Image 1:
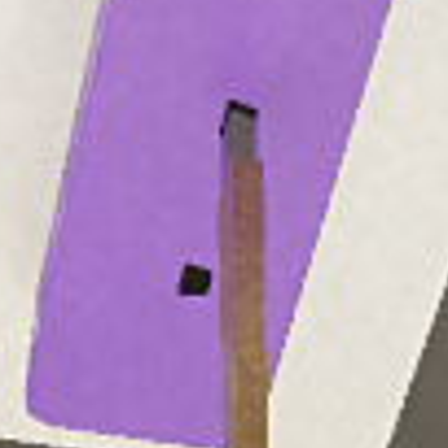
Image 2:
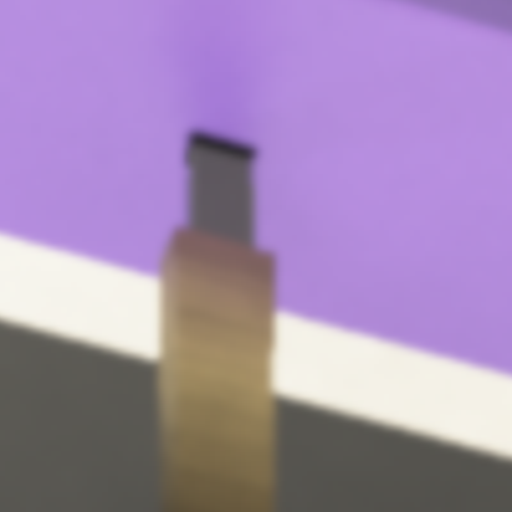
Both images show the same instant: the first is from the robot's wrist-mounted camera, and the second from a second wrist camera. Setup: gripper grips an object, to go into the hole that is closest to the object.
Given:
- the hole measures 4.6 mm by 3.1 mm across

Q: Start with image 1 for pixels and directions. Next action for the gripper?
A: It's lined up and straight, so guide it straight in.
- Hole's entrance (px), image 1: [239, 120]
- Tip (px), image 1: [239, 127]
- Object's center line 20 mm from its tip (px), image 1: [242, 276]
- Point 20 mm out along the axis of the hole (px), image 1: [242, 268]
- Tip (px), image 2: [216, 168]
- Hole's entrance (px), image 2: [216, 157]
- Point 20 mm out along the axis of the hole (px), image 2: [217, 386]
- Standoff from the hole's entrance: 0.11 cm
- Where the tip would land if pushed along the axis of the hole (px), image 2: [216, 157]
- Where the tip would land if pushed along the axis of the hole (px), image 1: [239, 120]
